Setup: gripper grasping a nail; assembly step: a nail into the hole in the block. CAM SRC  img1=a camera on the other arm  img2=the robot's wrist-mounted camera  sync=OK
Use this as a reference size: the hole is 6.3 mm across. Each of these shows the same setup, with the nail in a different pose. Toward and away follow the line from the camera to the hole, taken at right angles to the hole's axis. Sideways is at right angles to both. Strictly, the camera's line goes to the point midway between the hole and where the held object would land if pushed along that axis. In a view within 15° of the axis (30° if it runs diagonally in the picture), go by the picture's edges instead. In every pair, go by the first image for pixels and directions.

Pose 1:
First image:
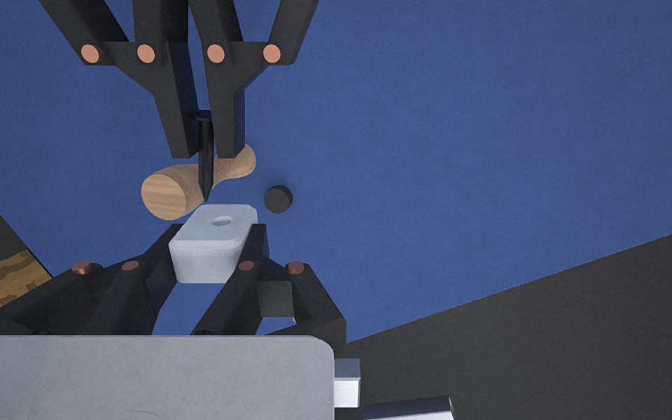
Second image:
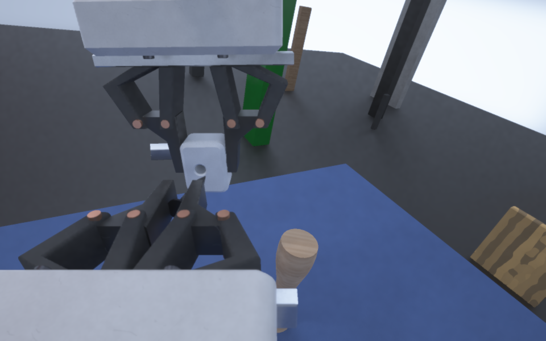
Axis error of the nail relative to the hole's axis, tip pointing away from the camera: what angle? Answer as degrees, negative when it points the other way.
4
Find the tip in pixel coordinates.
[205, 201]
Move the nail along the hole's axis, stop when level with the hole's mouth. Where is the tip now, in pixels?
[209, 221]

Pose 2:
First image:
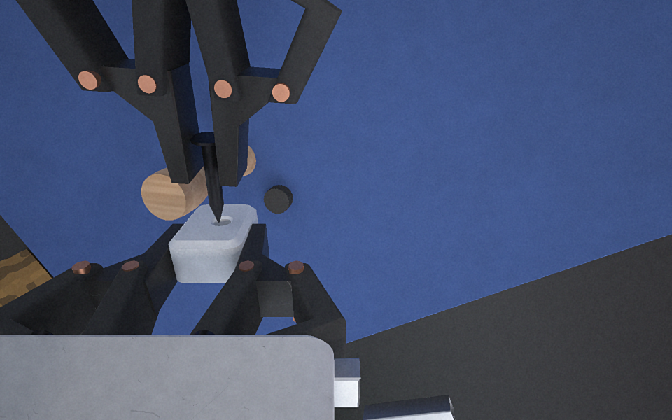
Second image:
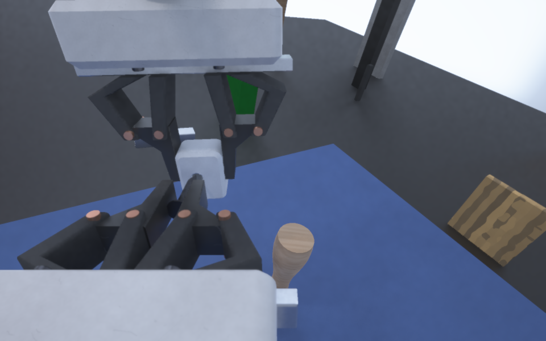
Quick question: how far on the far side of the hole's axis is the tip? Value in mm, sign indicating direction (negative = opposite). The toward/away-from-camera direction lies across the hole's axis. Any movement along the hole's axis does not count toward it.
-3.2
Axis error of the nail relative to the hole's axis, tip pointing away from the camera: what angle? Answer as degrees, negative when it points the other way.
5
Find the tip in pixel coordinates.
[218, 221]
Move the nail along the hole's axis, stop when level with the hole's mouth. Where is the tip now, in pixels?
[219, 225]

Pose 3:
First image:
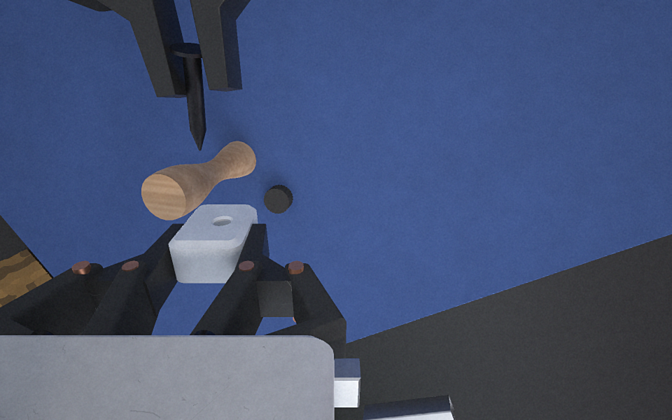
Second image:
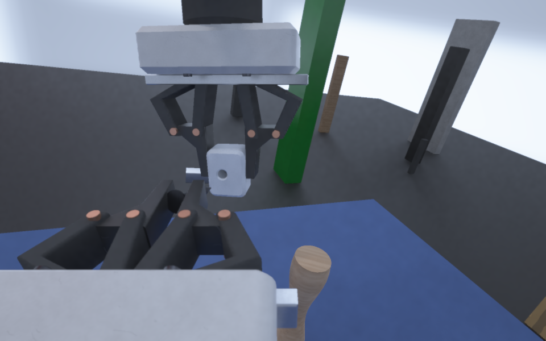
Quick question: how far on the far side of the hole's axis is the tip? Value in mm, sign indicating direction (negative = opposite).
-1.8
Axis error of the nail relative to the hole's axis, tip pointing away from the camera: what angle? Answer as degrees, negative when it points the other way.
14
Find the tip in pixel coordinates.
[199, 150]
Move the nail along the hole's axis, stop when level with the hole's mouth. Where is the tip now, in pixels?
[212, 224]
